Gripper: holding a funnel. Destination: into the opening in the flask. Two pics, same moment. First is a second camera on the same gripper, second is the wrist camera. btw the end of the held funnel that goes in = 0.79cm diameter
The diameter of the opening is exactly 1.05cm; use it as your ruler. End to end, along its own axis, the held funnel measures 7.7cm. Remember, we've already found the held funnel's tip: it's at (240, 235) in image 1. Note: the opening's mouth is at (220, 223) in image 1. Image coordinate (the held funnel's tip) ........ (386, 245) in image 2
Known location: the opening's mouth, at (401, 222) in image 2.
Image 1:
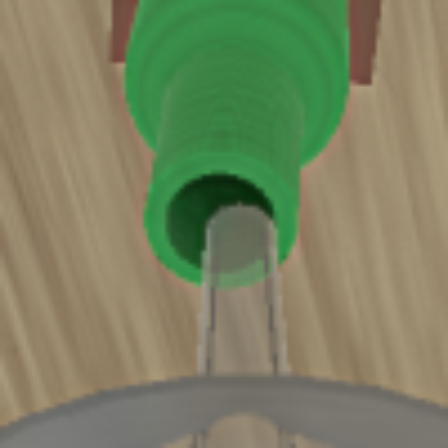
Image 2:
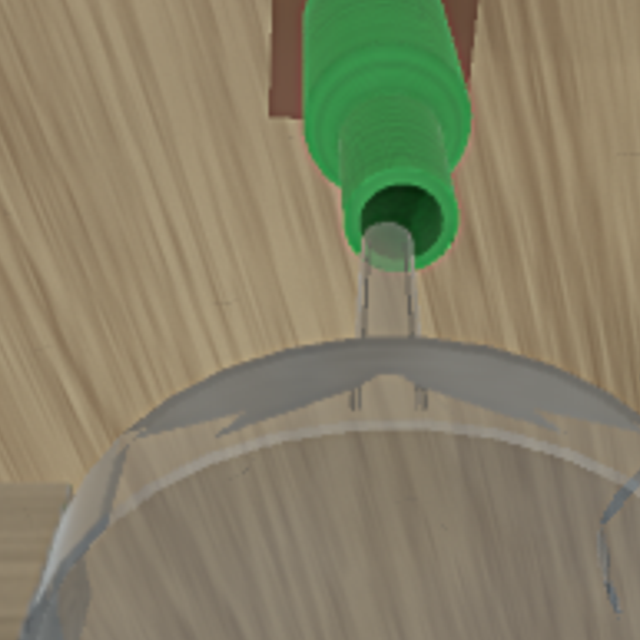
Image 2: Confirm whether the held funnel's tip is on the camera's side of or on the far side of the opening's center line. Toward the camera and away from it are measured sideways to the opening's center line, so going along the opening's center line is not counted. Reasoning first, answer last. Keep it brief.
Image 2: leading end at (386, 245), opening at (401, 222)
Image 1: leading end at (240, 235), opening at (220, 223)
Let g be the gap along the axis, d the offset away from image 2's camera, and s the offset to the right in image 2
s ≈ -2.1 mm
In image 2 it looks 2.5 mm out along the axis: 0.44 g + 0.9 d + 0.01 s = 2.5
In image 1 it looks 0.9 mm out along the axis: 0.47 g - 0.86 d + 0.19 s = 0.9
Solving: g = 4.2 mm, d = 0.8 mm
Final answer: far side
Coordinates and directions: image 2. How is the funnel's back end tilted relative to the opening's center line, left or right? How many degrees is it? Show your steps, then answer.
Leading end at (386, 245)
50 mm back along its center line: (389, 498)
If it were straight, that would be at (415, 496)
The difference has a component of 26.0 px left
At about 11.03 px/mm, that's 26.0 / 11.03 = 2.4 mm
Its back end leans asin(2.4 / 50) = 3° that way, so its leading end points right
Final answer: left, 3 degrees
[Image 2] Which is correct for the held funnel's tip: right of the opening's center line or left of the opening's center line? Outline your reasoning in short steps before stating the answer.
Leading end at (386, 245), opening at (401, 222)
Gap along the axis ≈ 4.1 mm
Pushed straight in, it lands at (385, 230)
Its miss has a component of 17.2 px left
Scale that way ≈ 8.04 px/mm
Offset = 17.2 / 8.04 = 2.1 mm
Final answer: left
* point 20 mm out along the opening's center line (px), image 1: (208, 334)
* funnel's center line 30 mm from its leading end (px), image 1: (242, 418)
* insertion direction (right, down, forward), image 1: [0.05, -0.55, 0.83]
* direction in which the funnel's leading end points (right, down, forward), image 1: [0.00, -0.55, 0.84]
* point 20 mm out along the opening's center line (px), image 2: (412, 301)
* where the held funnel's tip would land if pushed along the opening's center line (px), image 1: (242, 214)
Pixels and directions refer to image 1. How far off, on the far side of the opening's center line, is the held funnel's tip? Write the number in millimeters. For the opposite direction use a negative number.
-1.2
